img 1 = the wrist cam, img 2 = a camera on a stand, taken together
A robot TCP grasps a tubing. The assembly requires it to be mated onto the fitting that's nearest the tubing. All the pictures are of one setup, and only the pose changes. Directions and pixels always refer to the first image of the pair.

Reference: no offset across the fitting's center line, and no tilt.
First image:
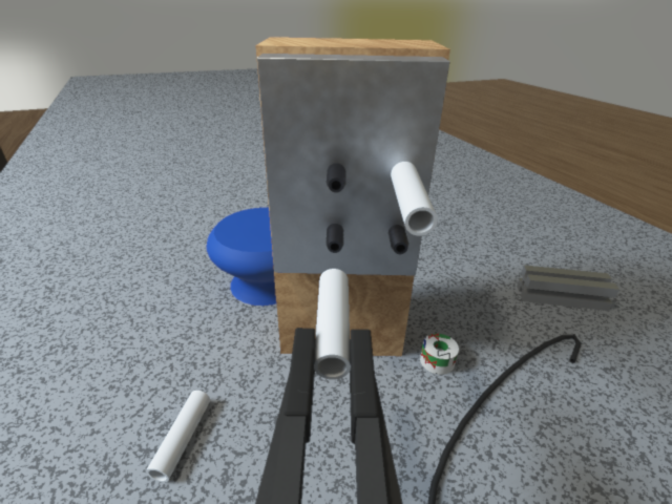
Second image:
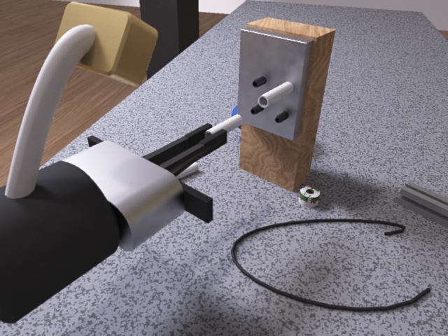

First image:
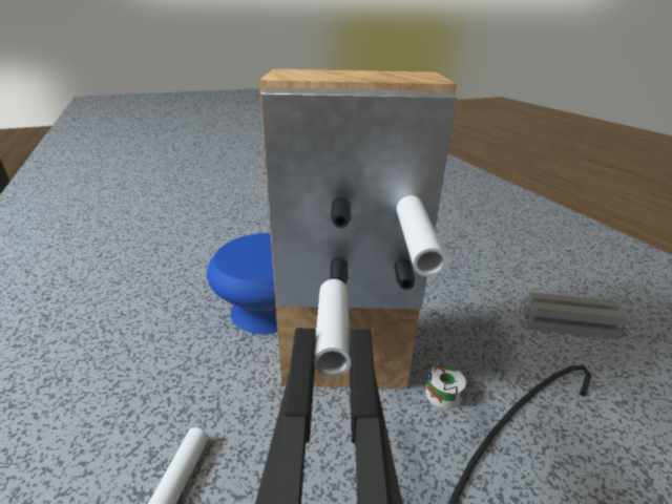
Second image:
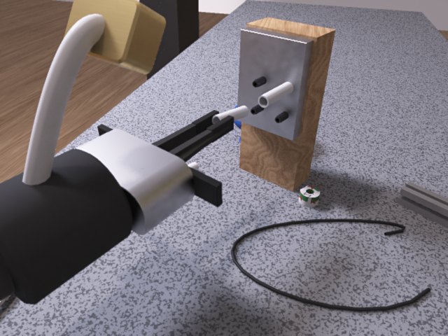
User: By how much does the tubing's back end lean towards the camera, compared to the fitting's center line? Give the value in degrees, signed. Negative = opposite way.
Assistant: 7

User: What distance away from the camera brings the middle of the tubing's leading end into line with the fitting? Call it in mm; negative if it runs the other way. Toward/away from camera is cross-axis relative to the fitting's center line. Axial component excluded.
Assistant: 4
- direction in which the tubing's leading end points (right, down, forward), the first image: [0.01, -0.41, 0.91]

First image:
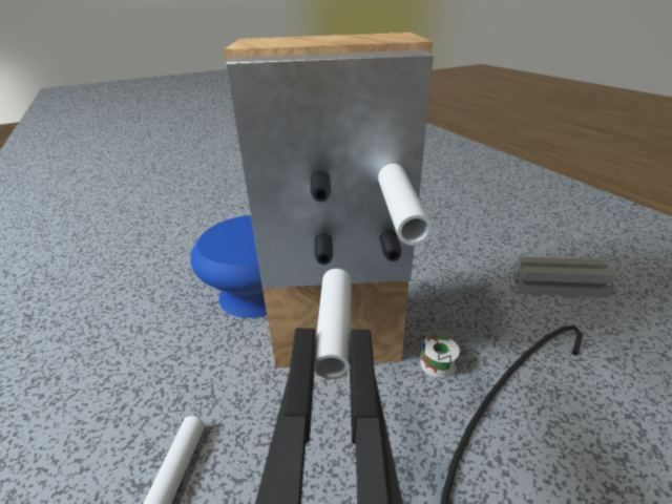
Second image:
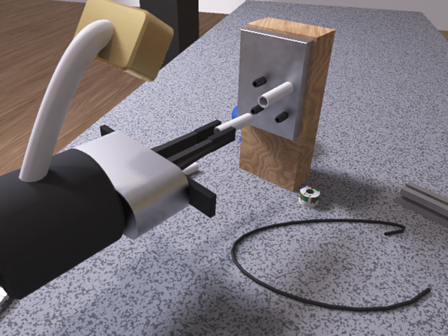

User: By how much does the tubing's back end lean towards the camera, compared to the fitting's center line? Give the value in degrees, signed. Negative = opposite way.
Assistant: 1

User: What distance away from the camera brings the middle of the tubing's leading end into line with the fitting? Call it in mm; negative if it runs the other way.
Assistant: -1
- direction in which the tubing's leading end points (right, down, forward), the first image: [0.05, -0.55, 0.83]
